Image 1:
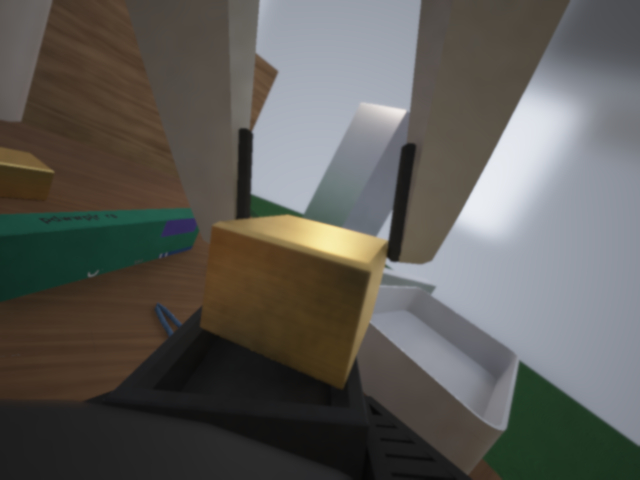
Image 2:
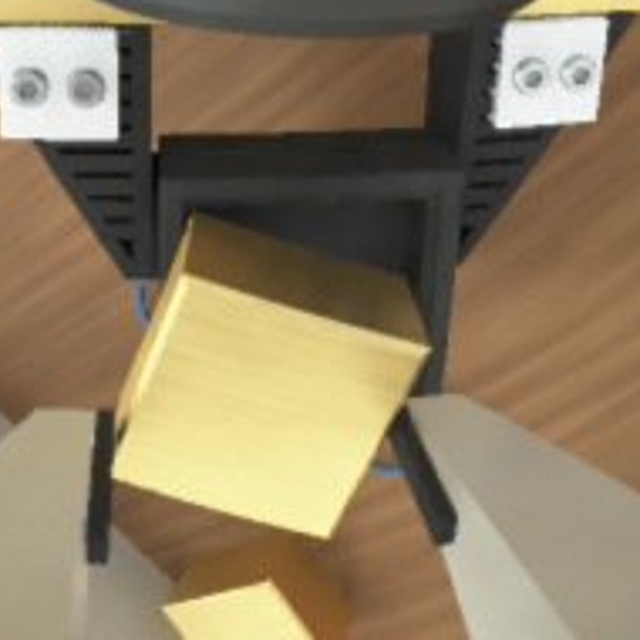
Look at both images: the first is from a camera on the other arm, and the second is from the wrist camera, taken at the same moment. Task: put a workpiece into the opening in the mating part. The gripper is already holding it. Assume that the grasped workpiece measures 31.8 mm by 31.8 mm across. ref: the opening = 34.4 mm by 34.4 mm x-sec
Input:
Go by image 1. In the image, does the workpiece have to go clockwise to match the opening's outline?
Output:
No.

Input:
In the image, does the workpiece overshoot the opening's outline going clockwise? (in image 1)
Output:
Yes.

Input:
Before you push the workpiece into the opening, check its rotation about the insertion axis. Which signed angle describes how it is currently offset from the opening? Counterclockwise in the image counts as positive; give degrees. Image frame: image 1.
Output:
-19°

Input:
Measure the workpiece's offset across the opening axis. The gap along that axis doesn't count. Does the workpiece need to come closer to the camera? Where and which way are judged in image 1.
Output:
Yes.

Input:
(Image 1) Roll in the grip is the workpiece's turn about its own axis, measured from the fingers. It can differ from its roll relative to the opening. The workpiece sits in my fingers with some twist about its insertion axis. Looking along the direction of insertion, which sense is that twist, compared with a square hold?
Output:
Clockwise

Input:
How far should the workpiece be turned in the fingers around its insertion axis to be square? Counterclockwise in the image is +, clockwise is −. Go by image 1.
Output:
19°

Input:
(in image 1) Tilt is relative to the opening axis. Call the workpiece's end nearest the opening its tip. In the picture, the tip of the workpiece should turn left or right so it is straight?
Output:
right

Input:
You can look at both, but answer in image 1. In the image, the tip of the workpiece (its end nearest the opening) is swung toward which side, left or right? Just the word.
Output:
left

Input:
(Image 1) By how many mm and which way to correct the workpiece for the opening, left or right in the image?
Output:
7.8 mm left

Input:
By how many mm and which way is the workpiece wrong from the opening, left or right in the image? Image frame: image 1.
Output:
7.8 mm right

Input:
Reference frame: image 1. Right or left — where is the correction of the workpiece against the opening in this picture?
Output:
Left
